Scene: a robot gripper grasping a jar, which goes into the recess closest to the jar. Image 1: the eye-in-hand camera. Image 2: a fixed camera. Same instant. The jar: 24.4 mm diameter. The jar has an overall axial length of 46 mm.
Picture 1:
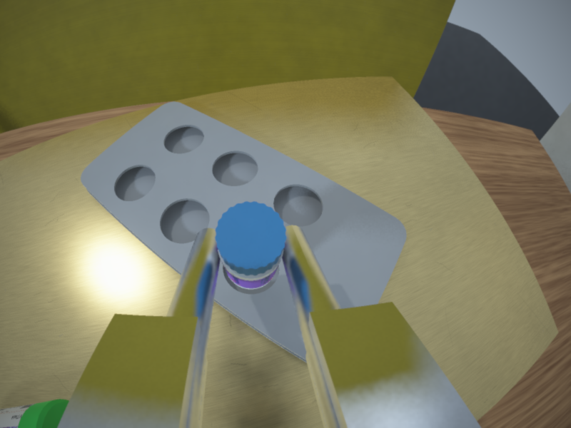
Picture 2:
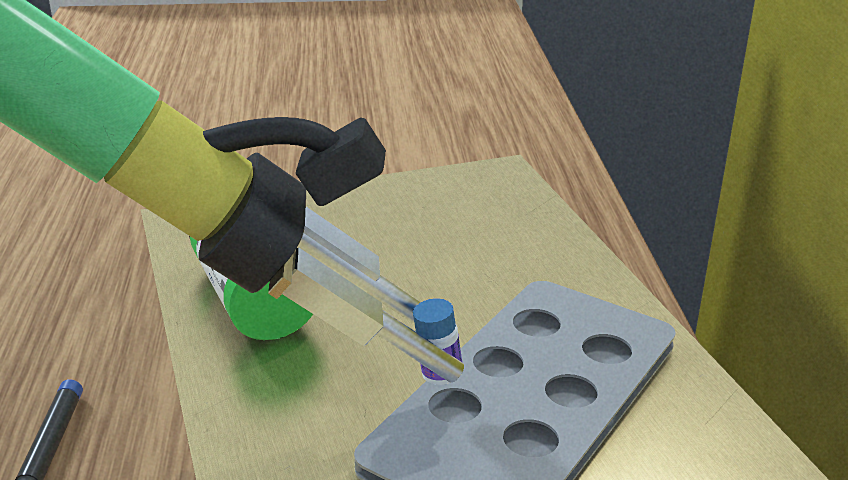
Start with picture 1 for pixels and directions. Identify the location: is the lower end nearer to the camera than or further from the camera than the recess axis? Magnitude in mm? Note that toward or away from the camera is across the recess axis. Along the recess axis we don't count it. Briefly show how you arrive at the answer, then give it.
Picture 1: lower end at (250, 264), recess at (251, 266)
Picture 2: lower end at (443, 373), recess at (455, 405)
Let g be the gap along the axis, d the offset away from picture 1's camera, and s the offset to the right in picture 1
s ≈ -0.1 mm
In picture 1 it looks 1.1 mm out along the axis: 0.34 g + 0.94 d = 1.1
In picture 2 it looks 17.9 mm out along the axis: 0.77 g + 0.07 d - 0.64 s = 17.9
Solving: g = 23.8 mm, d = -7.5 mm
=> 7.5 mm nearer
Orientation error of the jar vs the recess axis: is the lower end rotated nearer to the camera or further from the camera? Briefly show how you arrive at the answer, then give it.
If it were straight, the jar would be seen about 21° from end-on
It's seen about 12° from end-on
Its rear end leans 21 - 12 = 9° nearer to the camera, so its lower end points further from the camera
=> Further
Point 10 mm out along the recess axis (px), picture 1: (250, 260)
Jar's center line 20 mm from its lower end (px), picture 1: (250, 254)
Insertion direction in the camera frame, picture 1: [-0.08, 0.52, 0.85]
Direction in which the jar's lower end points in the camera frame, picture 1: [-0.10, 0.39, 0.92]
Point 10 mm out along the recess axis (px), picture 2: (455, 391)
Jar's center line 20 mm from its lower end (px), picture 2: (438, 346)
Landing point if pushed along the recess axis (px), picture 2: (442, 405)
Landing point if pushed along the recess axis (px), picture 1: (251, 279)
